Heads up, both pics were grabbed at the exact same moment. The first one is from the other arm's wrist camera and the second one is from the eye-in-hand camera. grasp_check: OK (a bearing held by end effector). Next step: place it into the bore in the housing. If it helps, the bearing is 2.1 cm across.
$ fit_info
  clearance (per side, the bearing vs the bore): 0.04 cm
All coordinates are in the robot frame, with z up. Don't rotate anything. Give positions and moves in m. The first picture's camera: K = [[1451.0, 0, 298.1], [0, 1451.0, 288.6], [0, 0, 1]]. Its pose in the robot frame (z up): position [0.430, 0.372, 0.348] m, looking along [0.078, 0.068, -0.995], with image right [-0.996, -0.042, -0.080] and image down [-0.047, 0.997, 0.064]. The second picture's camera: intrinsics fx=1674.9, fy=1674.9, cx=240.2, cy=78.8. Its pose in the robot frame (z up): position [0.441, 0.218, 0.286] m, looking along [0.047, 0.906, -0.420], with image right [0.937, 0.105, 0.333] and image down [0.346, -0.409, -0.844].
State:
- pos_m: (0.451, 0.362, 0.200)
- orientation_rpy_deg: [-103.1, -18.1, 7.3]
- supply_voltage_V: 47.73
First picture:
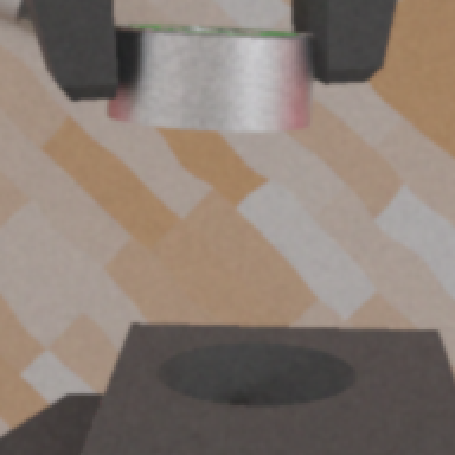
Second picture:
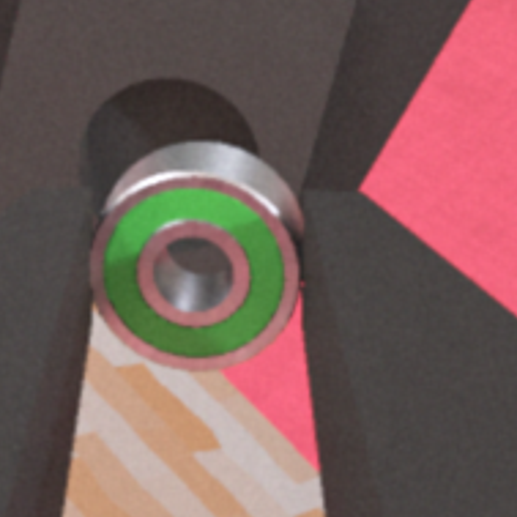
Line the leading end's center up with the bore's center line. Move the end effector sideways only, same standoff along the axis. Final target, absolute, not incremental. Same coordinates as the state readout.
(0.446, 0.361, 0.197)
